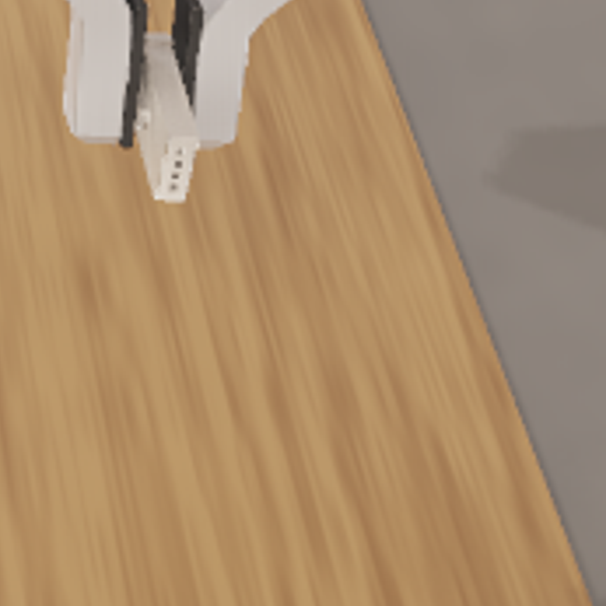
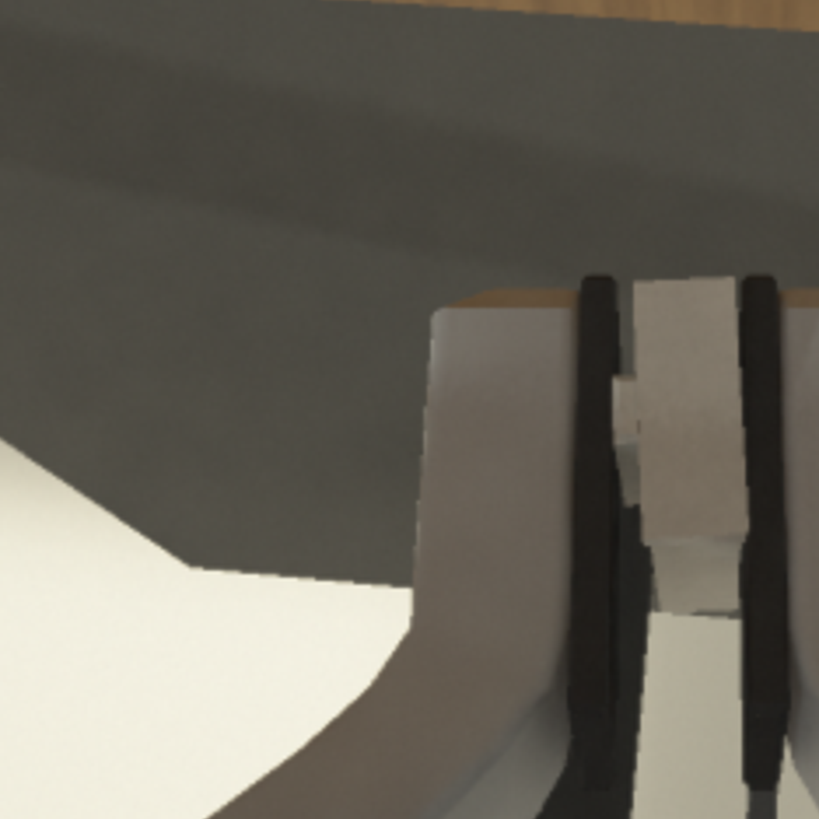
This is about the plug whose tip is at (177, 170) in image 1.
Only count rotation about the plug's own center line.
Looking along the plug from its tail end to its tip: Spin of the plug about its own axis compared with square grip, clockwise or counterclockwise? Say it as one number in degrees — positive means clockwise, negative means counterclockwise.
-3

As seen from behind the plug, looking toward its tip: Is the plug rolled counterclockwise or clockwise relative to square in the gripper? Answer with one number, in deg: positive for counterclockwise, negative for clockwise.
3
